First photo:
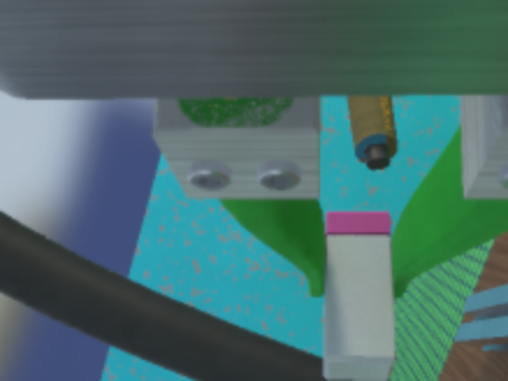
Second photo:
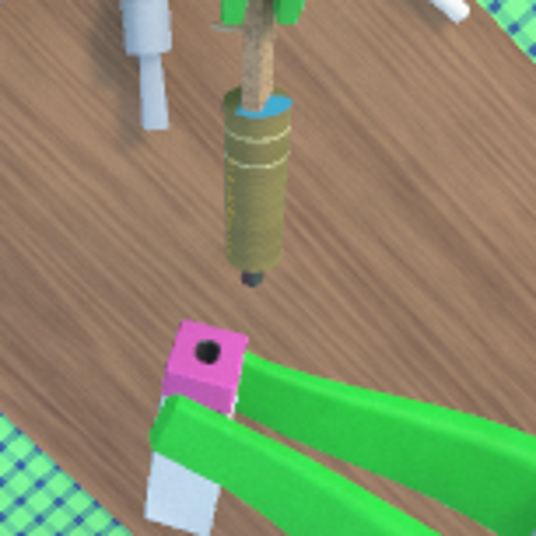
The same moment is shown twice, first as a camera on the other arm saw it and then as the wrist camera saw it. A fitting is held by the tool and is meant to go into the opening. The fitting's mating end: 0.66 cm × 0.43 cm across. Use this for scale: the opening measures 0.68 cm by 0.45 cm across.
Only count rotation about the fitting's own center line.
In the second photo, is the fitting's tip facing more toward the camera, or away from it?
away
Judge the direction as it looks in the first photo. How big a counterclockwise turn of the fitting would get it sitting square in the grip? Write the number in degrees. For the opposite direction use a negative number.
-18.0
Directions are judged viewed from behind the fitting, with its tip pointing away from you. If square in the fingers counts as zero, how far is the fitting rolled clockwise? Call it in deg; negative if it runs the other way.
18.0
